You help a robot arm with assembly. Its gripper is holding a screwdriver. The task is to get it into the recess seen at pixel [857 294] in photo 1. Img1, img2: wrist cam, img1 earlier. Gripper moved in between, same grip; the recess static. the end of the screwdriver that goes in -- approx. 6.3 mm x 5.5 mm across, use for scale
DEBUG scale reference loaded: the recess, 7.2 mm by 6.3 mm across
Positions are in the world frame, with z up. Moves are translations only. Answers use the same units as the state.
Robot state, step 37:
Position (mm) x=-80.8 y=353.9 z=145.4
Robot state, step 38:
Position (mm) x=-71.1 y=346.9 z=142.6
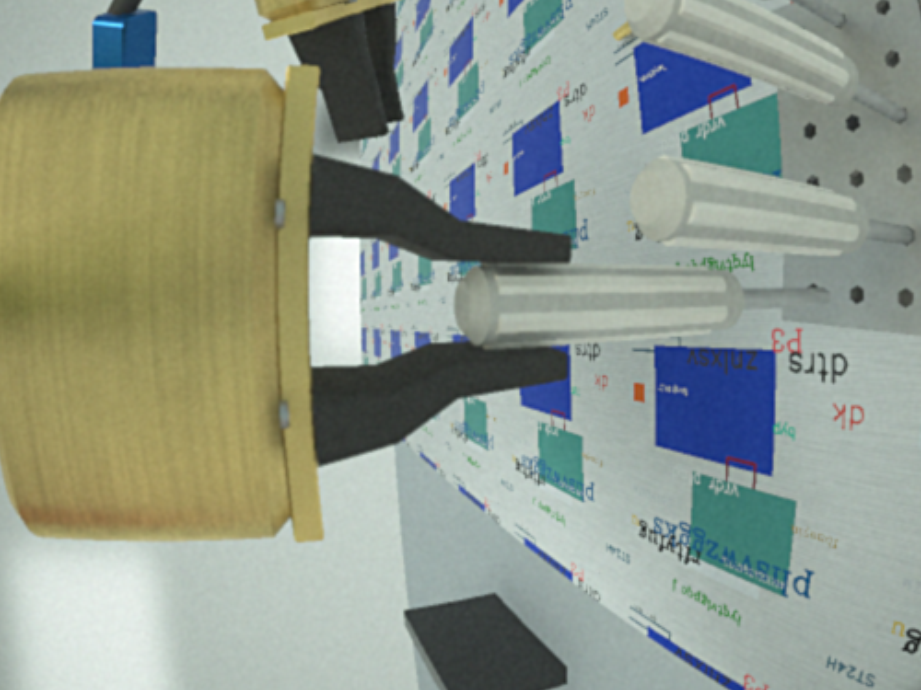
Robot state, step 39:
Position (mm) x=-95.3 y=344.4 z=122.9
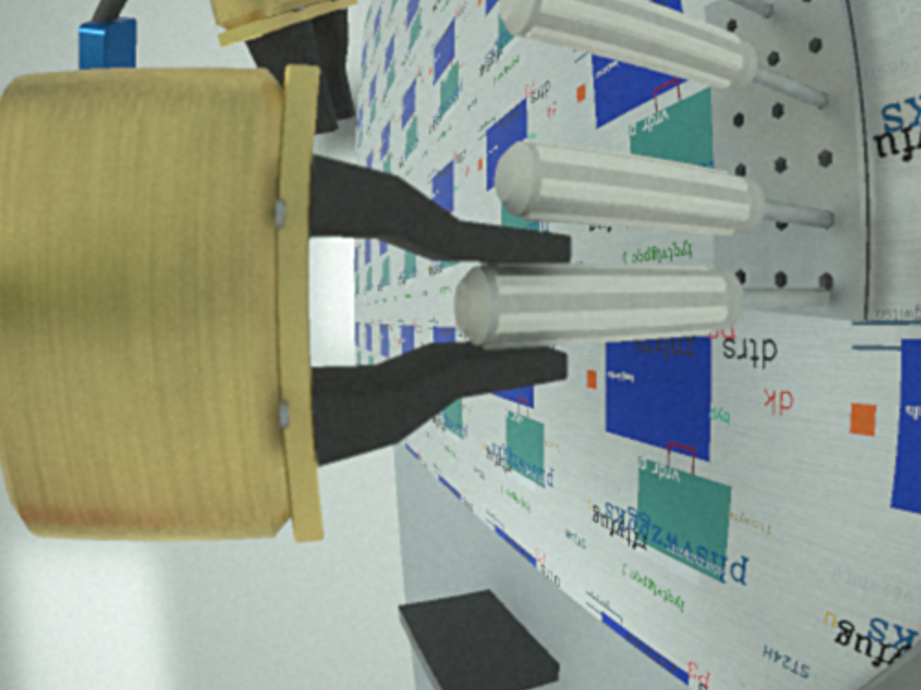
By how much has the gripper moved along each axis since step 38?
x=-24.2 y=-2.5 z=-19.7

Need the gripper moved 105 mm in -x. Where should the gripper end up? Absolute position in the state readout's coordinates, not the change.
x=-200.3 y=344.4 z=122.9
